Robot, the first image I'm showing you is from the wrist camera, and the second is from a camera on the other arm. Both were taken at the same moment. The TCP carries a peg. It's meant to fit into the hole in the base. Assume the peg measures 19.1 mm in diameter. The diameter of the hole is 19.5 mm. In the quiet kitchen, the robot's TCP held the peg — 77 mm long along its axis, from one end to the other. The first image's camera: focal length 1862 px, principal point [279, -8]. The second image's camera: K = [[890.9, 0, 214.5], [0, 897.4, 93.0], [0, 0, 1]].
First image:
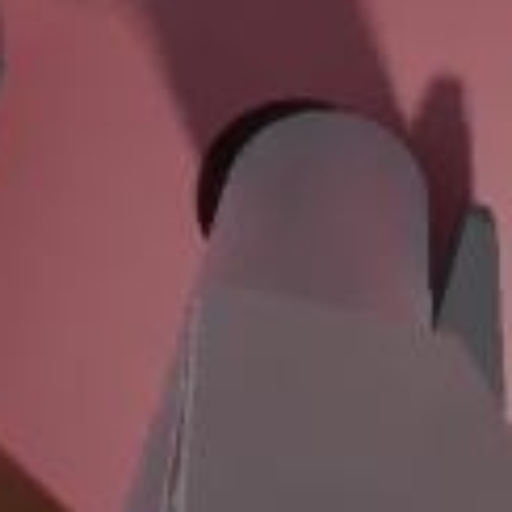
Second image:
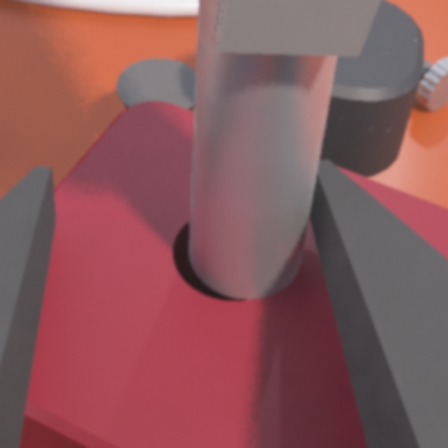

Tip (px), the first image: [325, 208]
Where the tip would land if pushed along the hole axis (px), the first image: [325, 207]
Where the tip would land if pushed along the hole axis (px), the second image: [245, 252]
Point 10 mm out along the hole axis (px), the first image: [294, 236]
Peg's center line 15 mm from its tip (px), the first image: [316, 269]
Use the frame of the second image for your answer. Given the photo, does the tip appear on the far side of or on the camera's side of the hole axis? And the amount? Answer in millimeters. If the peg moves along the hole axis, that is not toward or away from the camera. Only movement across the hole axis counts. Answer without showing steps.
Far side, 0.5 mm
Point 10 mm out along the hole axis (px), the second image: [234, 213]
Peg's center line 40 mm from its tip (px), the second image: [264, 72]
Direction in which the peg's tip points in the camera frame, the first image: [0.08, -0.23, 0.97]
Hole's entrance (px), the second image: [229, 253]
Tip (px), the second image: [245, 251]
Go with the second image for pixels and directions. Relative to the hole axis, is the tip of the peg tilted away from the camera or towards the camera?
Away
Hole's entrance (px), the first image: [299, 199]
